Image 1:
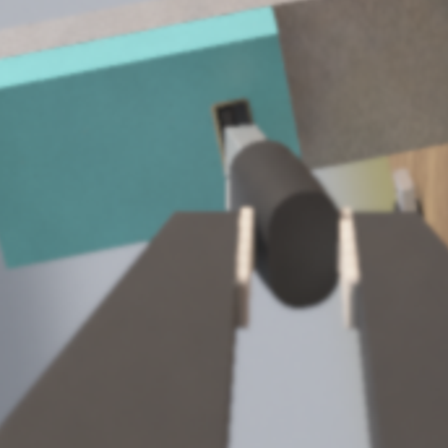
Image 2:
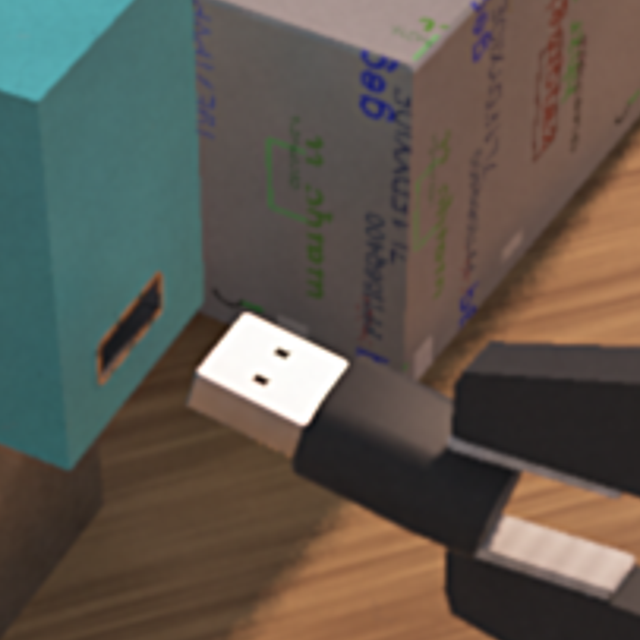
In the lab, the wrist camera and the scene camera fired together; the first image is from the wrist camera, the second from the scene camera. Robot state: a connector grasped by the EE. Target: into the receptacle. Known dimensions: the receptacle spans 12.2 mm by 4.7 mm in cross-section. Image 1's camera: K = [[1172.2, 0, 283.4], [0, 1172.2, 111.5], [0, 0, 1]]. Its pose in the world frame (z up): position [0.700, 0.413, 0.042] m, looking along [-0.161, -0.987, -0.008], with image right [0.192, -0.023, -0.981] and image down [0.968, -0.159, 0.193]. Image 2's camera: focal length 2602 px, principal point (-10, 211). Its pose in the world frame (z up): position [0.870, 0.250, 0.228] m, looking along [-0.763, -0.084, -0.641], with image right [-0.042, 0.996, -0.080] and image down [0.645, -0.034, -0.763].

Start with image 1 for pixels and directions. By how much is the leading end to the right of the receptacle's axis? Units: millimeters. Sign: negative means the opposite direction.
0.1
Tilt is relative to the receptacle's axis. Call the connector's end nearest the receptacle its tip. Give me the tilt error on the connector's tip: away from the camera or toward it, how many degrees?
Away from the camera, 3°
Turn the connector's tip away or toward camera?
toward
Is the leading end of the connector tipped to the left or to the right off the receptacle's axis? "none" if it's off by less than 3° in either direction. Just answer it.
Left
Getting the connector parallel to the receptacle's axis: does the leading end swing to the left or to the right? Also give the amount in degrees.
12° right
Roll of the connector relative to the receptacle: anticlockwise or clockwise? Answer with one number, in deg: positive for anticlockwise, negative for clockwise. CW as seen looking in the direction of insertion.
-10
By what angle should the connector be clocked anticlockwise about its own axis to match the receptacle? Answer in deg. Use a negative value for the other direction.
10
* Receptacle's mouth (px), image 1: (238, 141)
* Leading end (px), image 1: (241, 167)
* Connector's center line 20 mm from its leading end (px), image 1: (278, 216)
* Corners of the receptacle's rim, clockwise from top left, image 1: (214, 106), (245, 100), (261, 175), (230, 182)
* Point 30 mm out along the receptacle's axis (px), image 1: (247, 229)
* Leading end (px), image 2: (215, 358)
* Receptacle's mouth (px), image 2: (130, 327)
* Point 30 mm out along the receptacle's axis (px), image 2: (400, 423)
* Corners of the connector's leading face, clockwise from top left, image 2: (244, 312), (234, 345), (185, 405), (195, 371)
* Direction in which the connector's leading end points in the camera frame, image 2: [-0.86, -0.42, 0.29]
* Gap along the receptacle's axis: 9.8 mm
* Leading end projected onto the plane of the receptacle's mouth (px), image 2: (130, 328)
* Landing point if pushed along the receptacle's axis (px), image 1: (238, 142)
